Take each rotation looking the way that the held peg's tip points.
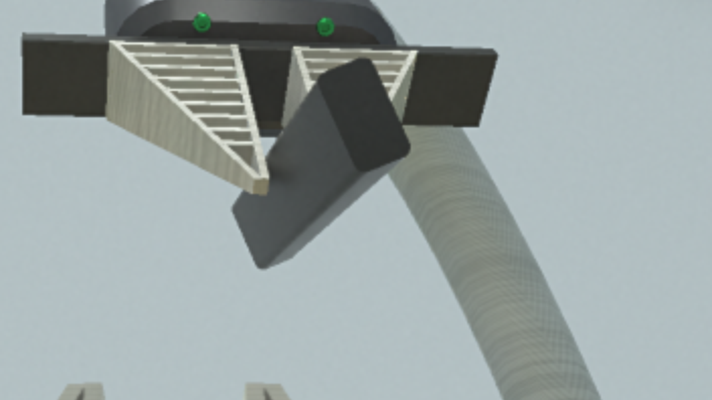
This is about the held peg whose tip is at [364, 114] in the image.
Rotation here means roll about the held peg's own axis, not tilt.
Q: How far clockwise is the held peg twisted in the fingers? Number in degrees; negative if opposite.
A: 23
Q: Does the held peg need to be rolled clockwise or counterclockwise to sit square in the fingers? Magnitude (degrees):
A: Counterclockwise, 23°
